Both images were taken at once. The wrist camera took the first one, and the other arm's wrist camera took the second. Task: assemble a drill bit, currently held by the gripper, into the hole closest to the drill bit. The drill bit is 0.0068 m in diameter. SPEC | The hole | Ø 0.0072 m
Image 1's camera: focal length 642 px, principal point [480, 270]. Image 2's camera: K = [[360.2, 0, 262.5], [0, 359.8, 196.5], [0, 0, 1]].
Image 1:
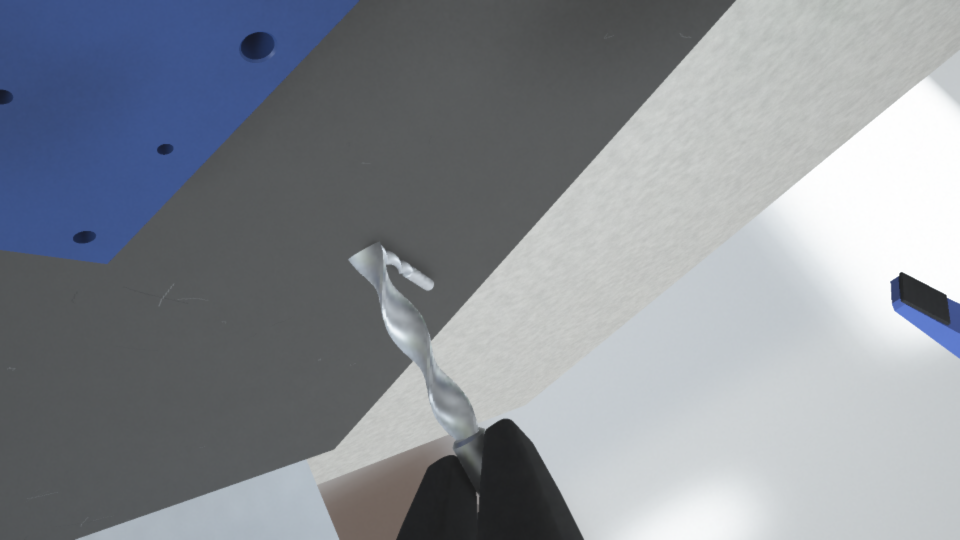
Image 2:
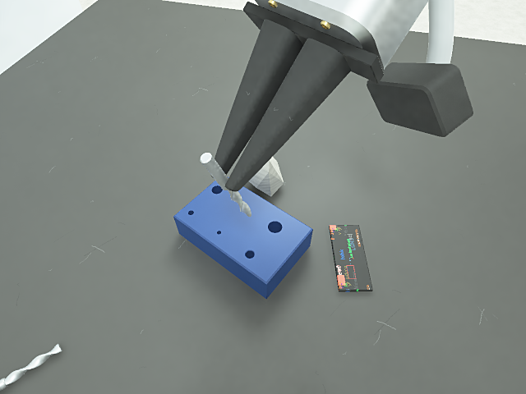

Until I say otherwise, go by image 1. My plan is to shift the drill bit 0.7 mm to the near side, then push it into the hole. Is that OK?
No. That move goes the wrong way. Swing the drill bit's rear end 19.1 degrees to the near side, pivoting on its leading end. Shift the drill bit 0.7 mm to the far side. Then guide it straight in.
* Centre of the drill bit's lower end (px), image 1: [363, 250]
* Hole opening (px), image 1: [258, 47]
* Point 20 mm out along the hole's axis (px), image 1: [293, 114]
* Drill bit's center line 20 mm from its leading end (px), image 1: [417, 347]
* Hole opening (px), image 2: [249, 254]
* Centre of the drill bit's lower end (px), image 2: [248, 213]
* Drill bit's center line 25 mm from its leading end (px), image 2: [235, 196]
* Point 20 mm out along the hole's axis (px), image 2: [248, 240]
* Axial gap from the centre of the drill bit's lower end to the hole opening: 55.2 mm
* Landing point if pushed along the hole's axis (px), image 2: [250, 254]
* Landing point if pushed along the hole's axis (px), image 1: [258, 45]
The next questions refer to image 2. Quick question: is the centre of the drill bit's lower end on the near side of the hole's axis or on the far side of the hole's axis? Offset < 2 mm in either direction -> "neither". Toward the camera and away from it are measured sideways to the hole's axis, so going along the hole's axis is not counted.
neither
